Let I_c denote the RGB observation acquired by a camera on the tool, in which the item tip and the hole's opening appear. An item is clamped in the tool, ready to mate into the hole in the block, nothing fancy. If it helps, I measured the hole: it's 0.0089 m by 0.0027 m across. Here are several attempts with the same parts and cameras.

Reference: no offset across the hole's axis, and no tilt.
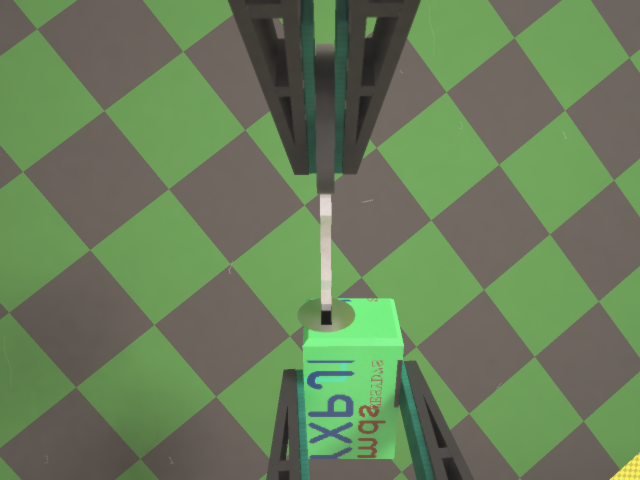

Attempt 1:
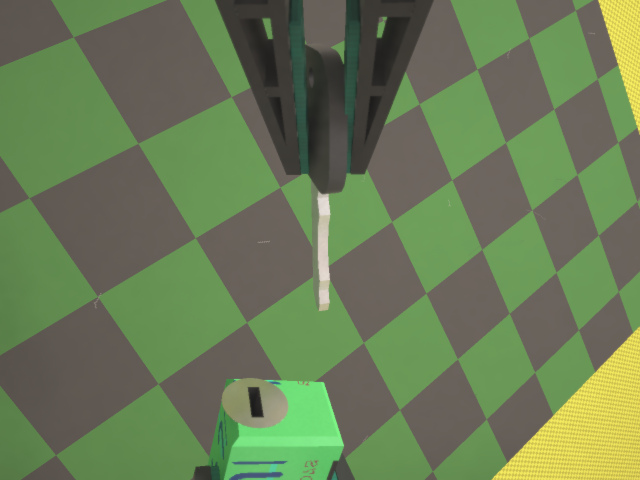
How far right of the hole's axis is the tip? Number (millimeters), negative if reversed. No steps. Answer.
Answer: 9.0
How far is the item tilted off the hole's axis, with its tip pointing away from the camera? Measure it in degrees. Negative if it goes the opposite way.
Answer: 4.7
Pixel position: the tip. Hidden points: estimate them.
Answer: [322, 307]
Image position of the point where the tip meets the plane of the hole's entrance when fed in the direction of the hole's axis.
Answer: [309, 348]

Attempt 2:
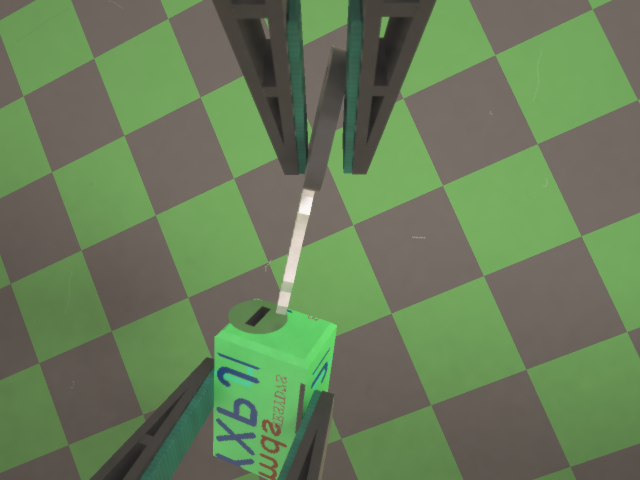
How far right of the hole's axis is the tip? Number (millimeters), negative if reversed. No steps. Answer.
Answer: 5.5
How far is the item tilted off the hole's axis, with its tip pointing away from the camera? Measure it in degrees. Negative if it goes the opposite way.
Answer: -2.2
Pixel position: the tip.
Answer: [281, 311]
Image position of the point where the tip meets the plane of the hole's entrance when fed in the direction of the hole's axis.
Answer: [280, 321]

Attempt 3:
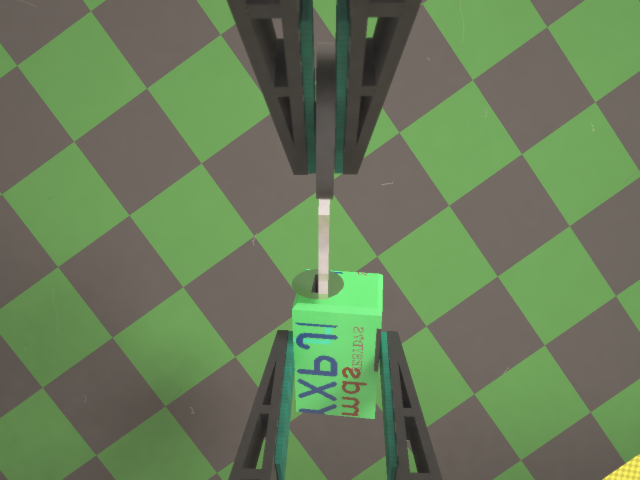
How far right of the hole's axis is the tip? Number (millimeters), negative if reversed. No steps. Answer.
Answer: 1.4
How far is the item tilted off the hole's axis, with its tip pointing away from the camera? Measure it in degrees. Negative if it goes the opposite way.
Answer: 5.1
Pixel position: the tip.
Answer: [323, 296]
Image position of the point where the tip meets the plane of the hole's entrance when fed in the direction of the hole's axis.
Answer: [323, 305]

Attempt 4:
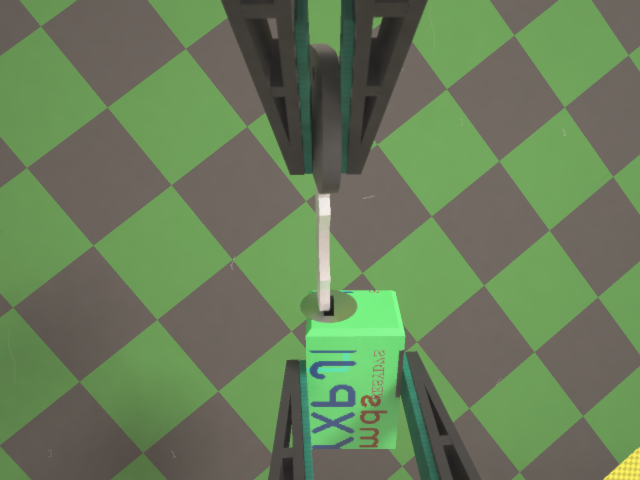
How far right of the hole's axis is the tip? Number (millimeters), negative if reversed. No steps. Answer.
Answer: -1.2
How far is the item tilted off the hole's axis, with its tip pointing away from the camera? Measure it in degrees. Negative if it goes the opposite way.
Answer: 0.0
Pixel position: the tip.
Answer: [323, 307]
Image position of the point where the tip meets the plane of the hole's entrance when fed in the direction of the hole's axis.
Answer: [323, 311]
